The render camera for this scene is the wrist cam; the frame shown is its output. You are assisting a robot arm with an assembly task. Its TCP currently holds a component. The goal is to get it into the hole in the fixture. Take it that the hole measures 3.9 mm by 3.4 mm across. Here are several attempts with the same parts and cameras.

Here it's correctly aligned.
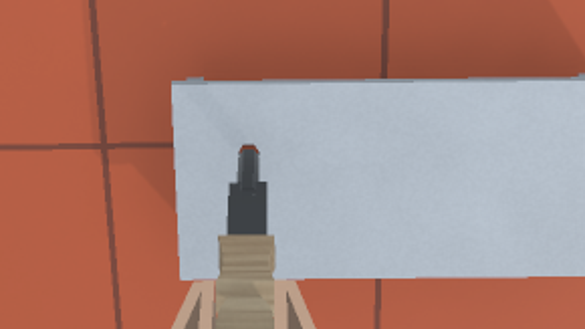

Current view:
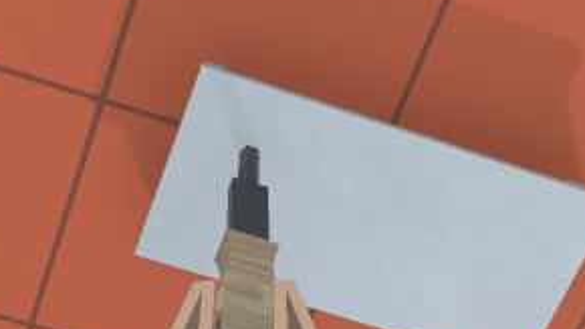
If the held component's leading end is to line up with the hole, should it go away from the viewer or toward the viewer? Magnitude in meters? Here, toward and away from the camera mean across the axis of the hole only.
0.000 m
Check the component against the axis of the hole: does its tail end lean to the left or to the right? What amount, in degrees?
0°
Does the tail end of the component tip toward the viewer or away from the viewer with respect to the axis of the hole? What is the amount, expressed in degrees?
0°
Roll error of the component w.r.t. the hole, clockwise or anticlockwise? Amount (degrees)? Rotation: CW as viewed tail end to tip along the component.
0°
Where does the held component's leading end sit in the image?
(249, 156)
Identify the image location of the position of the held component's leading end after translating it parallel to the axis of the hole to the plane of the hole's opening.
(249, 155)
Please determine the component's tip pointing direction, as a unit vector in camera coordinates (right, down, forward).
[0.00, -0.47, 0.88]

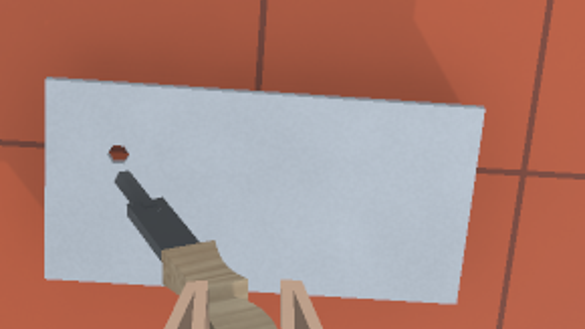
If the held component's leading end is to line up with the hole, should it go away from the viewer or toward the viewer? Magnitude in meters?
0.000 m
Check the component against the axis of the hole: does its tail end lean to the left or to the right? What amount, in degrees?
22° right
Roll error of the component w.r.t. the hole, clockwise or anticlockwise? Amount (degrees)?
5° anticlockwise
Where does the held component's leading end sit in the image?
(123, 179)
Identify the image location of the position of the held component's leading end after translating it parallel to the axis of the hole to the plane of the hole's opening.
(128, 158)
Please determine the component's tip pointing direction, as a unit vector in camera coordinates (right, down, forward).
[-0.39, -0.39, 0.83]

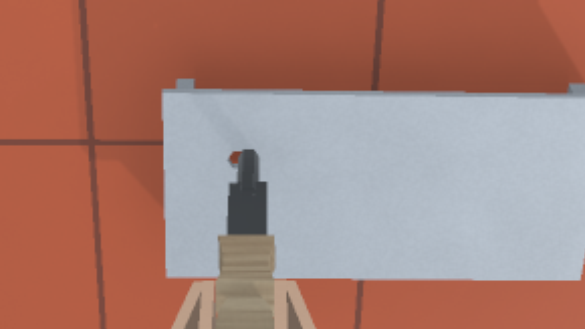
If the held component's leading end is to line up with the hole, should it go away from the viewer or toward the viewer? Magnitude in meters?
0.001 m away
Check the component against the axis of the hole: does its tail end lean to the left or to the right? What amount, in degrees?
1° left
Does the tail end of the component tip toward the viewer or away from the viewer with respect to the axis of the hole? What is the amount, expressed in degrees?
6° toward
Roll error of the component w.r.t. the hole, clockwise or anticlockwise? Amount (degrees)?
2° anticlockwise
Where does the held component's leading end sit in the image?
(248, 157)
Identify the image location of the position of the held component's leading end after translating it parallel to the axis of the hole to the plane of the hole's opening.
(248, 156)
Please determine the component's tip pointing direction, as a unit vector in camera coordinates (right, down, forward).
[0.00, -0.46, 0.89]

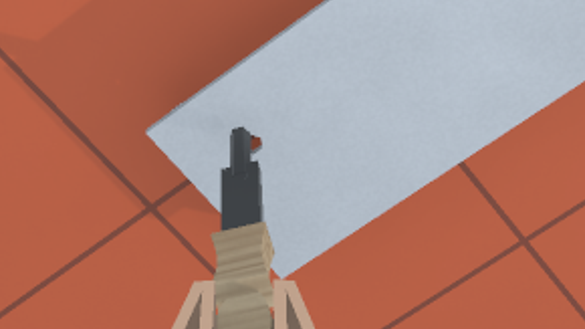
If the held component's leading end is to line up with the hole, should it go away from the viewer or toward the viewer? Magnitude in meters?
0.003 m away
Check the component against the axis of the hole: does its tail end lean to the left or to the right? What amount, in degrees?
0°
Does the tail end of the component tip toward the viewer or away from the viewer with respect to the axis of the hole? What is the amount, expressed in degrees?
2° away
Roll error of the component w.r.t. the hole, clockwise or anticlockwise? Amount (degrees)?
23° clockwise
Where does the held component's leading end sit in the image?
(240, 135)
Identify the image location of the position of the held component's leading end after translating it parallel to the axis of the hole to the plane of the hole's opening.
(239, 129)
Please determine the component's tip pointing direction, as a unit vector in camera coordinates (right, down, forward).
[-0.03, -0.53, 0.84]

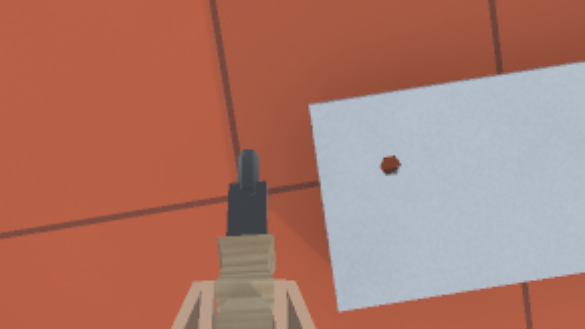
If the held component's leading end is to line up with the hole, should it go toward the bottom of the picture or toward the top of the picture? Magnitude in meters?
0.003 m down
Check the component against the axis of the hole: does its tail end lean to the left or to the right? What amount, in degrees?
3° left
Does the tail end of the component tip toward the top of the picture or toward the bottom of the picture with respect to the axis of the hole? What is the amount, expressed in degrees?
15° down
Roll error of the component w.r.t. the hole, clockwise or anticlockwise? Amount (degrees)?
4° clockwise
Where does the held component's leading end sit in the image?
(248, 157)
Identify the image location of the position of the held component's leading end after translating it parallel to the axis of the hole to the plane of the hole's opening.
(246, 149)
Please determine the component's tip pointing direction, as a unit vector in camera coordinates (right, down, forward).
[0.00, -0.46, 0.89]

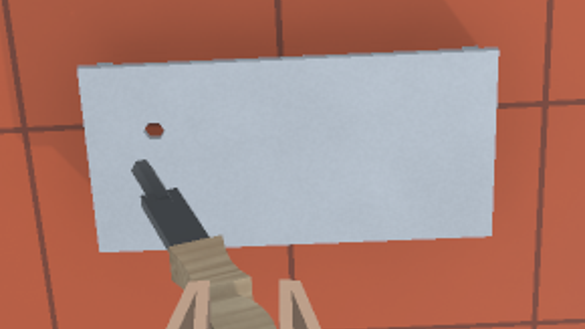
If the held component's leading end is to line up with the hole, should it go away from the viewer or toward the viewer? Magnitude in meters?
0.003 m away
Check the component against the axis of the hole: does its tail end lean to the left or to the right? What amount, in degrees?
19° right
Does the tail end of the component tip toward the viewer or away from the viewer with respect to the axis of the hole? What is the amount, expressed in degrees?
5° toward
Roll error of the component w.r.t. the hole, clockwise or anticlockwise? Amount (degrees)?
1° anticlockwise
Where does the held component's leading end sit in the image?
(141, 168)
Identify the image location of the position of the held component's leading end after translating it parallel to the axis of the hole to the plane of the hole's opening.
(150, 116)
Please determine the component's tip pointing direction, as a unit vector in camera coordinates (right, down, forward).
[-0.34, -0.43, 0.84]

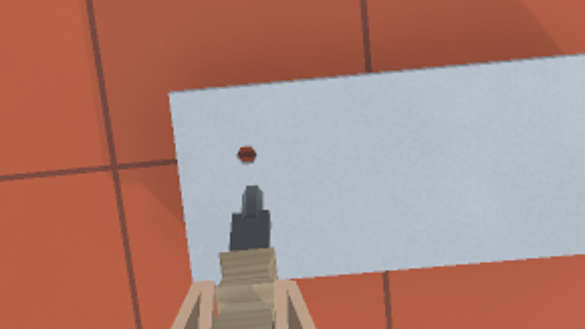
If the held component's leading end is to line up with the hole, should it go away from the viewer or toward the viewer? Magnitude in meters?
0.002 m toward
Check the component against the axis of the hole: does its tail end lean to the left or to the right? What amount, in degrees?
0°
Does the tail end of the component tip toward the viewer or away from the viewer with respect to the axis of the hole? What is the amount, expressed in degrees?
0°
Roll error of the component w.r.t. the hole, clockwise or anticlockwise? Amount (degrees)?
1° anticlockwise
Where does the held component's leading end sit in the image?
(253, 193)
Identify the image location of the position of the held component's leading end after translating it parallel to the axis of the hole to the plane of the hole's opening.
(254, 166)
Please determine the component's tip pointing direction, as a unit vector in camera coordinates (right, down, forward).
[0.01, -0.34, 0.94]
